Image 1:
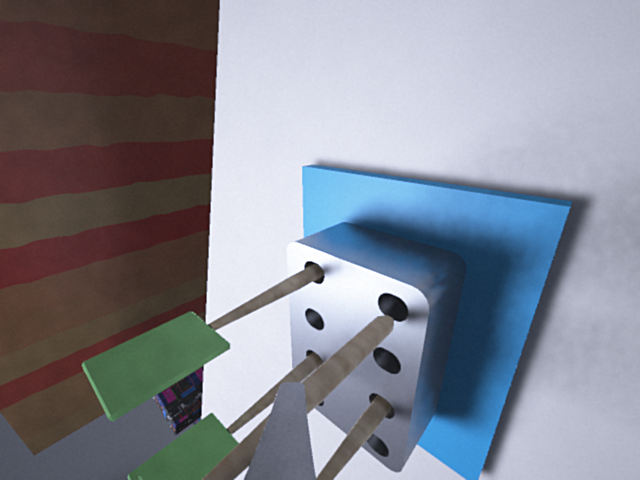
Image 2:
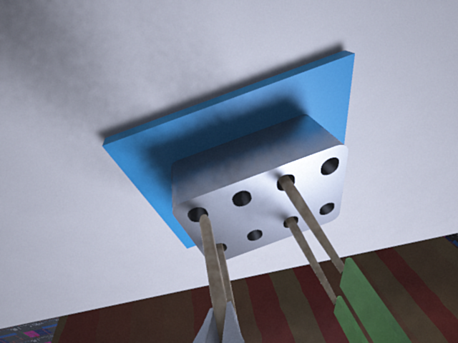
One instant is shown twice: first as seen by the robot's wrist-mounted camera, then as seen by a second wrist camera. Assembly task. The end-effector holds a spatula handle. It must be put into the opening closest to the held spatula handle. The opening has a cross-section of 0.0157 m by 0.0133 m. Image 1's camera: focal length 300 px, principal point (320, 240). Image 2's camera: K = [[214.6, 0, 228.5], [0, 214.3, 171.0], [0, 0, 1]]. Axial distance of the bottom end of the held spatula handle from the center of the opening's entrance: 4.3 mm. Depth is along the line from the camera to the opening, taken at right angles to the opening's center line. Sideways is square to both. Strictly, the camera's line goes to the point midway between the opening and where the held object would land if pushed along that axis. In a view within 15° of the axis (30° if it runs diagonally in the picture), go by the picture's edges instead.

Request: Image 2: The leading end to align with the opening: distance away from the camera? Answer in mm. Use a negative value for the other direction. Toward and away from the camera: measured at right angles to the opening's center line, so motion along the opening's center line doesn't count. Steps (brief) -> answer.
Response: Image 2: leading end at (204, 217), opening at (198, 214)
Image 1: leading end at (388, 320), opening at (392, 307)
Let g be the gap along the axis, d the offset away from image 2's camera, and s the offset to the right in image 2
s ≈ 3.8 mm
In image 2 it looks 2.1 mm out along the axis: 0.77 g + 0.64 d - 0.01 s = 2.1
In image 1 it looks 3.0 mm across the axis (down is positive): -0.95 d + 0.31 s = 3.0
Solving: g = 4.4 mm, d = -1.9 mm
Answer: 1.9

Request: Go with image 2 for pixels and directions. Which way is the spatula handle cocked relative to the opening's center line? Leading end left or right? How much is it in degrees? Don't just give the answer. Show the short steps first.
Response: Leading end at (204, 217)
50 mm back along its center line: (218, 298)
If it were straight, that would be at (218, 298)
The difference has a component of 0.0 px left
At about 2.11 px/mm, that's 0.0 / 2.11 = 0.0 mm
Its rear end leans asin(0.0 / 50) = 0° that way
Answer: 0°

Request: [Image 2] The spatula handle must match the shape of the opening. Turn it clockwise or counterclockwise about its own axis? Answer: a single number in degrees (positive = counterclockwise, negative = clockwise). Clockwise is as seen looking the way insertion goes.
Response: 0

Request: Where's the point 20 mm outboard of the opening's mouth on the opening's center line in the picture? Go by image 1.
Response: (367, 329)

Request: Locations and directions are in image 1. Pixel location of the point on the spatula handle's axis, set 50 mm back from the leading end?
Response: (311, 391)

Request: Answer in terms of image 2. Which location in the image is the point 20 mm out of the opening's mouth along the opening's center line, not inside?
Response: (201, 240)

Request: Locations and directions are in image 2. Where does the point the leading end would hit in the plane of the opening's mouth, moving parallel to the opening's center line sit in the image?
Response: (203, 212)

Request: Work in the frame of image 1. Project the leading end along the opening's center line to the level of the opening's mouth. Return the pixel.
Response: (393, 315)
